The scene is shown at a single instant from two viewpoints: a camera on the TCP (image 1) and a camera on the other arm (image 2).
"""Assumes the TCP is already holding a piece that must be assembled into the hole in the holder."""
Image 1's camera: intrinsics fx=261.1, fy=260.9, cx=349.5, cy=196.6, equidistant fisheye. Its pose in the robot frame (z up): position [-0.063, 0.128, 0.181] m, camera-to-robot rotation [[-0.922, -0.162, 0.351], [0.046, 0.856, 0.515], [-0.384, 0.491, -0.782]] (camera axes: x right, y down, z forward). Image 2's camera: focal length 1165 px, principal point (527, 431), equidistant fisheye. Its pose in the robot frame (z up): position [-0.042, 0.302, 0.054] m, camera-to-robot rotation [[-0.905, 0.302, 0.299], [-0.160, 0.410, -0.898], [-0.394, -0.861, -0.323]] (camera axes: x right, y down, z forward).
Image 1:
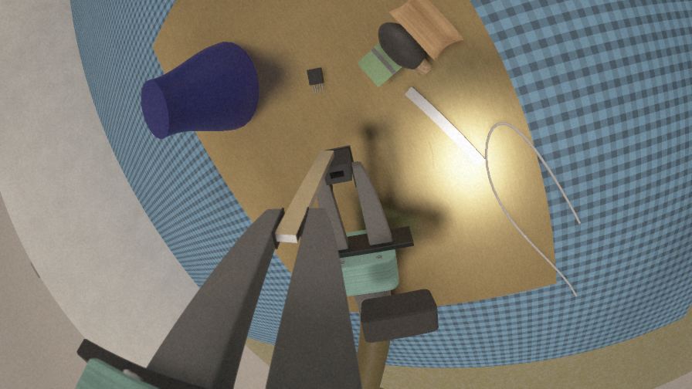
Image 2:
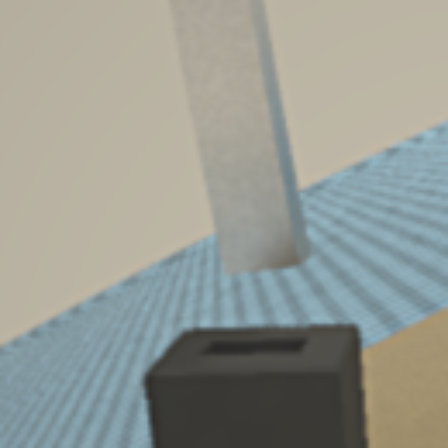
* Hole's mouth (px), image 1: (337, 174)
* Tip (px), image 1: (327, 153)
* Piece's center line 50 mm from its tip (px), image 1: (307, 192)
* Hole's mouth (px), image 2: (254, 345)
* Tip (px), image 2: (268, 265)
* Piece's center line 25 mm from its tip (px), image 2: (223, 36)
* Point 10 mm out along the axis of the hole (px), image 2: (245, 241)
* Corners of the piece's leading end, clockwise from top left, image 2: (225, 275), (238, 264), (311, 256), (299, 266)
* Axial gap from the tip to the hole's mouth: 3.3 mm
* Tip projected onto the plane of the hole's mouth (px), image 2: (270, 295)
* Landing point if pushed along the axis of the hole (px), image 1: (327, 151)

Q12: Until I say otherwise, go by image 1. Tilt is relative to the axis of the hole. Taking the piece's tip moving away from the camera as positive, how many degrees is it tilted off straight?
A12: -4°

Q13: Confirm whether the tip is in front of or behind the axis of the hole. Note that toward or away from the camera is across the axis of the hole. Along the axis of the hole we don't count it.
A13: In front

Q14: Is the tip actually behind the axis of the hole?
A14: No

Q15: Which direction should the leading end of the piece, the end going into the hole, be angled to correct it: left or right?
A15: left

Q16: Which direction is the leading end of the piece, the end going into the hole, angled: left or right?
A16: right

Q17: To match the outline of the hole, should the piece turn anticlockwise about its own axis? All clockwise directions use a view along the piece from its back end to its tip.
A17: Yes

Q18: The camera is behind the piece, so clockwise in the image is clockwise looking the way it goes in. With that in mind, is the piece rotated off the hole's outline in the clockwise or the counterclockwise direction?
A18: It's rotated off in the clockwise direction.
